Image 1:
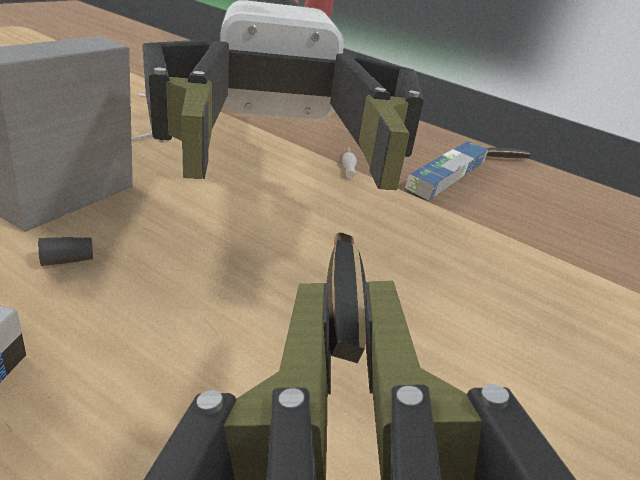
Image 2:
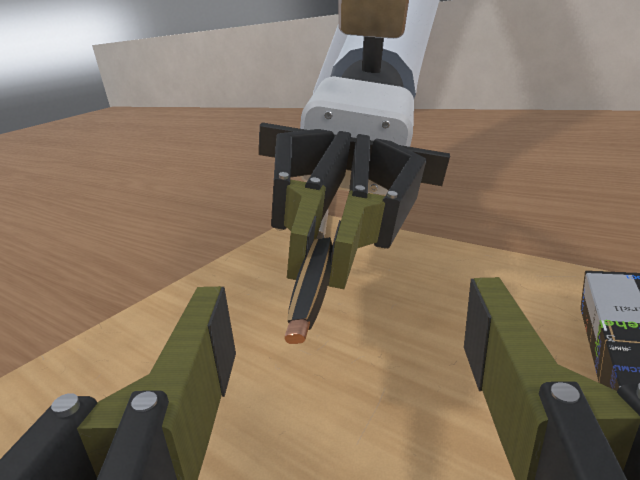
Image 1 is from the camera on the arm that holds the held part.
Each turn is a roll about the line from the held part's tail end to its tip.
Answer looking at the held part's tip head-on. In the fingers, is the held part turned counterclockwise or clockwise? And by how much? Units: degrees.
22° counterclockwise
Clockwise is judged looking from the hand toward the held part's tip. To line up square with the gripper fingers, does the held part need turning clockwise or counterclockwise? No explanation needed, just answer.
Counterclockwise
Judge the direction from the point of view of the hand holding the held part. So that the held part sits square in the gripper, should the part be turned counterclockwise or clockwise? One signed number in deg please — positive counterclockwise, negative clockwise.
22
